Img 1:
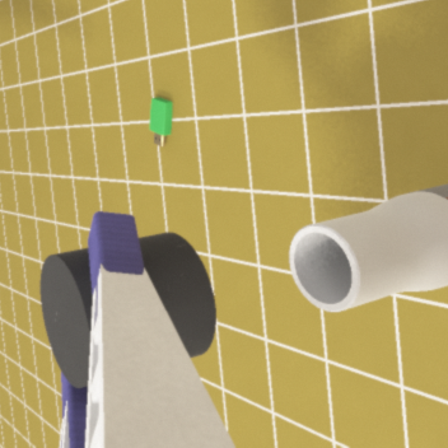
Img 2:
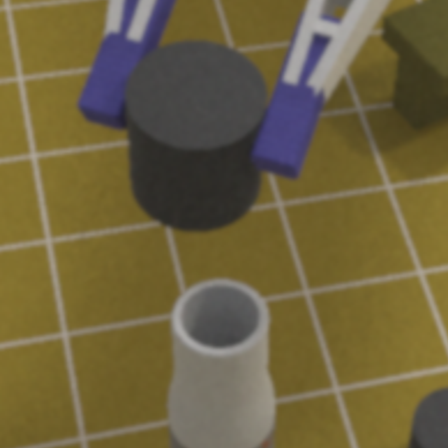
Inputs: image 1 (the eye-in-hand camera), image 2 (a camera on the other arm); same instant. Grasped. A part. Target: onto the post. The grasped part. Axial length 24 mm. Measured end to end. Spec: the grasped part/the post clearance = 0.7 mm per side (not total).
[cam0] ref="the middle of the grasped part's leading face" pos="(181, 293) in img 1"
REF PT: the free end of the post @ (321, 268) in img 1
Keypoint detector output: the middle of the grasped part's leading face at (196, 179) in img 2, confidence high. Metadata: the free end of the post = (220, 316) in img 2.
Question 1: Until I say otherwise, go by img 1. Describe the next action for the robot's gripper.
Swing the part's rear end 6° toward the camera, pivoting on its leading end. Shift the part 2.6 mm down in the image and 3.4 mm away from the camera. Then guide it straight on.

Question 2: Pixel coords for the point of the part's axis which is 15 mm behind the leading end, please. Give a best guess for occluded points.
(110, 309)

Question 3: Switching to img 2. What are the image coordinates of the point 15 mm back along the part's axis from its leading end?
(196, 127)

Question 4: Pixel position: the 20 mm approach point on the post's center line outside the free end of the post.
(219, 253)

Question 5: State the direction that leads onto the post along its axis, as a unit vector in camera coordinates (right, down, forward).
[-0.09, 0.64, 0.76]

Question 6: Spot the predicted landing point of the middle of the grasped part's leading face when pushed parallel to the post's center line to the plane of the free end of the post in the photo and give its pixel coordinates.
(200, 310)

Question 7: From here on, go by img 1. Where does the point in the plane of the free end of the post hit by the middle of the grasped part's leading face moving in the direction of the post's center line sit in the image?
(328, 253)
